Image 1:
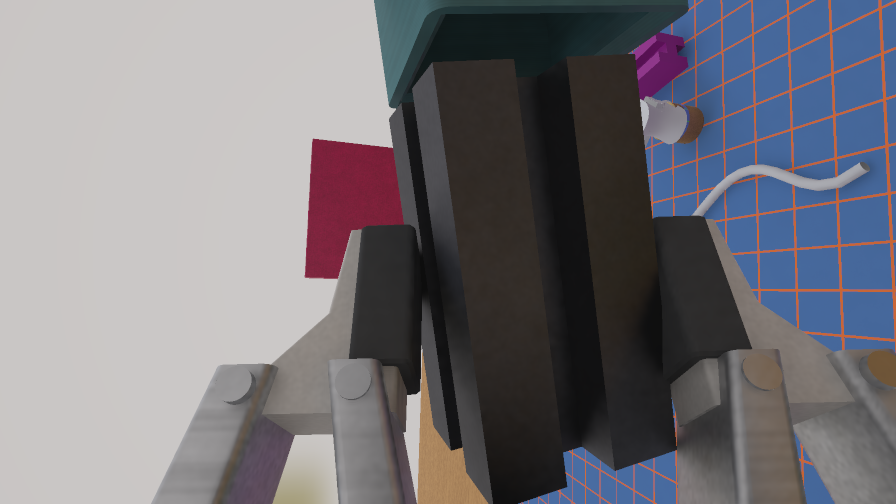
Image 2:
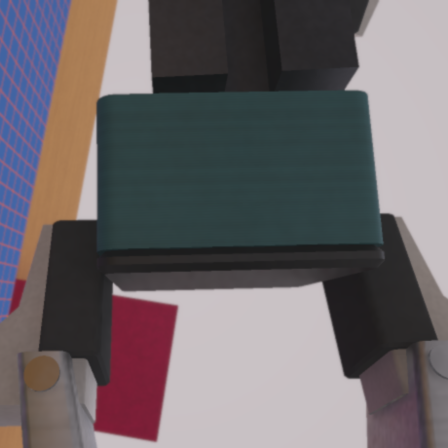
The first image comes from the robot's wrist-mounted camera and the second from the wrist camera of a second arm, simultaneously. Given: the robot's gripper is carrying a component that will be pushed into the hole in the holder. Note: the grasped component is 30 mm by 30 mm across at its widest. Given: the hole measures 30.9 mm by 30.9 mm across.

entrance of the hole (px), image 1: (516, 66)
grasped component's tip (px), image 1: (496, 90)
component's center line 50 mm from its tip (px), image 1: (534, 388)
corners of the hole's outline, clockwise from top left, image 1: (451, 21), (658, 18), (556, 93), (408, 102)
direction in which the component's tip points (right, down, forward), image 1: [-0.14, -0.99, -0.08]
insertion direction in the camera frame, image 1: [-0.14, -0.99, -0.01]
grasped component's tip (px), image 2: (240, 122)
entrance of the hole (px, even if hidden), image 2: (217, 144)
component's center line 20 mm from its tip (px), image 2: (232, 23)
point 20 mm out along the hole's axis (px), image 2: (212, 40)
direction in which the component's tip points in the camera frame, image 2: [0.04, 0.97, -0.23]
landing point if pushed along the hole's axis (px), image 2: (241, 143)
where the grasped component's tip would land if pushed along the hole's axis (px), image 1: (492, 66)
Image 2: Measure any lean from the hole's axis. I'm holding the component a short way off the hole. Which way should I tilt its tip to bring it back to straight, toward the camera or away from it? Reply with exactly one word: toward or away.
away
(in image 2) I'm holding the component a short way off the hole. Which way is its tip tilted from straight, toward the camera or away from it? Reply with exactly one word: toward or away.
toward
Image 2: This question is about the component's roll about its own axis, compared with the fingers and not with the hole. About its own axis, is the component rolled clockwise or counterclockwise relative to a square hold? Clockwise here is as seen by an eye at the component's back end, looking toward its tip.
clockwise
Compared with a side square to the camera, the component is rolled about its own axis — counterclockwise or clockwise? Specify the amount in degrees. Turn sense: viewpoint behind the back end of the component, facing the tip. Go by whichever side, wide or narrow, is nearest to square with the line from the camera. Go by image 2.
counterclockwise, 10°
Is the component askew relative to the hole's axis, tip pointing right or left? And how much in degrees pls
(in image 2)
right, 2°
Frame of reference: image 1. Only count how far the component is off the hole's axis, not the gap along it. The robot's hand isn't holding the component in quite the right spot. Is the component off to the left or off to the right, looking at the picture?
It's off to the left.
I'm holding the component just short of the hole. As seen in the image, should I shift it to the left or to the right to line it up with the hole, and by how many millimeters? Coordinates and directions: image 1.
To the right, 3.7 mm
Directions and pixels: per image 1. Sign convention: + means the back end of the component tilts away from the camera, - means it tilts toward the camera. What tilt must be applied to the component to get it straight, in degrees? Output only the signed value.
-4
